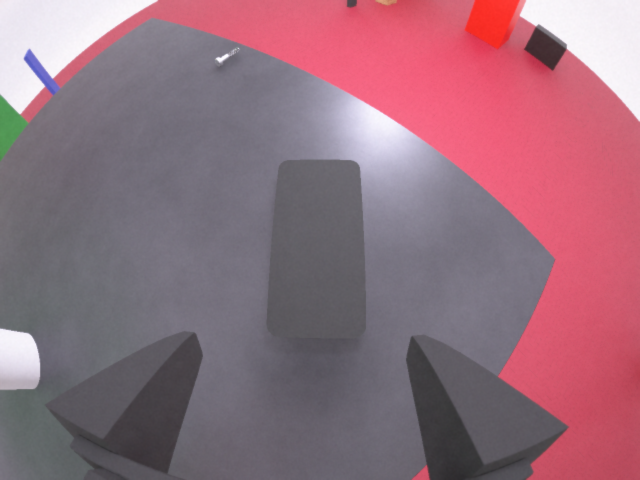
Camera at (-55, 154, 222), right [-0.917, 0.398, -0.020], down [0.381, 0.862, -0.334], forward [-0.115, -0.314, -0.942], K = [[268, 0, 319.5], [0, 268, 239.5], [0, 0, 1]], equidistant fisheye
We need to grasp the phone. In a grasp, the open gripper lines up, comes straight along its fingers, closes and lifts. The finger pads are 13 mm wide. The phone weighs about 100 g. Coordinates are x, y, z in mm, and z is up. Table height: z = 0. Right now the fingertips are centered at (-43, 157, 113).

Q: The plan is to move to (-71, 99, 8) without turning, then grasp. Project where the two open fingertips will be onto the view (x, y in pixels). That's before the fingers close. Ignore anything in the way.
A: (263, 261) and (369, 260)

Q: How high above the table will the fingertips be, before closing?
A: 8 mm

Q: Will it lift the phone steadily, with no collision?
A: Yes

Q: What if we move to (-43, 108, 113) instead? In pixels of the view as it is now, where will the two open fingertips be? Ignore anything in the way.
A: (173, 243) and (358, 242)

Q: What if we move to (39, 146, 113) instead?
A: (81, 359) and (216, 394)

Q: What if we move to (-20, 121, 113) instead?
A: (141, 284) and (321, 291)

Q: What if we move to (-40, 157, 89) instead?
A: (215, 343) and (390, 346)

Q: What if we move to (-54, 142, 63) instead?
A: (243, 310) and (389, 310)

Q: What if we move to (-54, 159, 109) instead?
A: (226, 340) and (429, 338)

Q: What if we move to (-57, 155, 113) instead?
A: (225, 327) and (434, 325)

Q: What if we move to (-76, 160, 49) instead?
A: (290, 326) and (425, 322)
